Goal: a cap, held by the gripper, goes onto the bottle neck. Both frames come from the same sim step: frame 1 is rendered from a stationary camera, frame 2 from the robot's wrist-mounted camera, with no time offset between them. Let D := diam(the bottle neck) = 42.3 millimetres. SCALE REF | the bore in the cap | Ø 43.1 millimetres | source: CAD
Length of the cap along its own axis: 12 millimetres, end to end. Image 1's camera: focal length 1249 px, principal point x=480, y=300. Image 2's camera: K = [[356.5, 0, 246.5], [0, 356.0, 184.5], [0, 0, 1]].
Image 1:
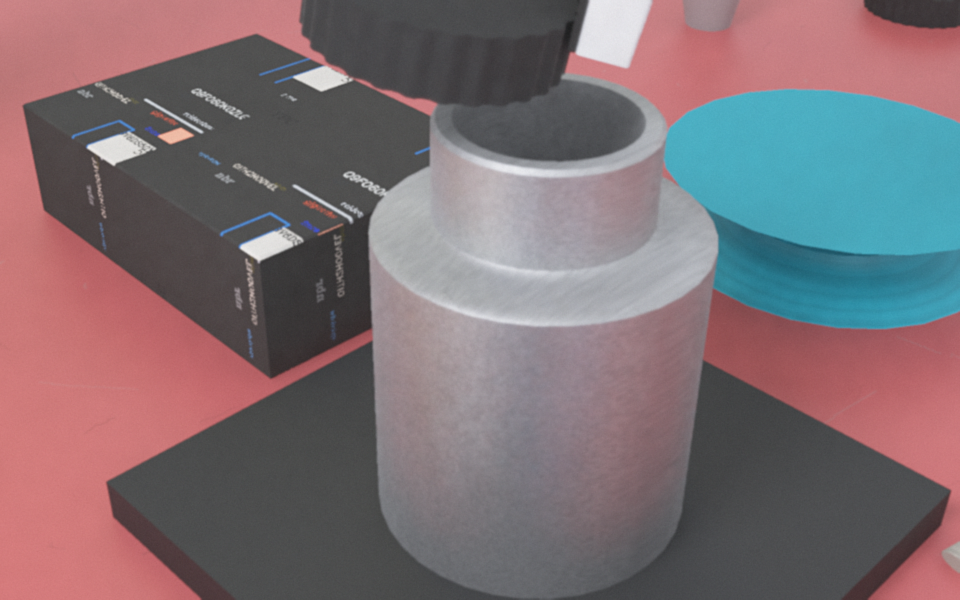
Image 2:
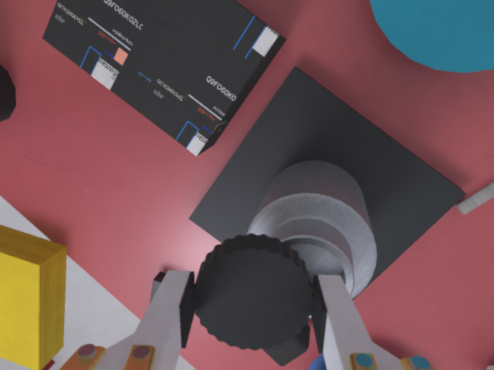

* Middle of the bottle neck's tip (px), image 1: x=548, y=117
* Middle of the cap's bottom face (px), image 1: x=434, y=40
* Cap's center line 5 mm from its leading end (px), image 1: x=439, y=14
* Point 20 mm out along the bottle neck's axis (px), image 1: x=553, y=8
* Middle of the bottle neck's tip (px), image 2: x=305, y=279
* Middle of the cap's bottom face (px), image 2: x=253, y=283
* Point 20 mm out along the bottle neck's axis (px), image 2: x=302, y=307
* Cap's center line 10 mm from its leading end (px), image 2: x=253, y=298
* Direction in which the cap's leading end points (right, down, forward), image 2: [0.03, -0.32, 0.95]
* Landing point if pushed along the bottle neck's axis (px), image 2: x=258, y=269
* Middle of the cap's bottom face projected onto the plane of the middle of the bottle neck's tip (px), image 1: x=434, y=101
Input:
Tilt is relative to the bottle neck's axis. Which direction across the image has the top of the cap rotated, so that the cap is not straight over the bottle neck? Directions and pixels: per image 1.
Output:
Right
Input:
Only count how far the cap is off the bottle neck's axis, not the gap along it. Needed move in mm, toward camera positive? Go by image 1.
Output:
5.6 mm
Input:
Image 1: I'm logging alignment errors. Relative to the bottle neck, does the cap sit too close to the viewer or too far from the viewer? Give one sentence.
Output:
It sits too far from the viewer.
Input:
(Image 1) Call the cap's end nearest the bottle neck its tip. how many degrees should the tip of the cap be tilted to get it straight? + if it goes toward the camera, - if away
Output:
+2°
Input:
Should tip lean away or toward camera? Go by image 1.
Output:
toward
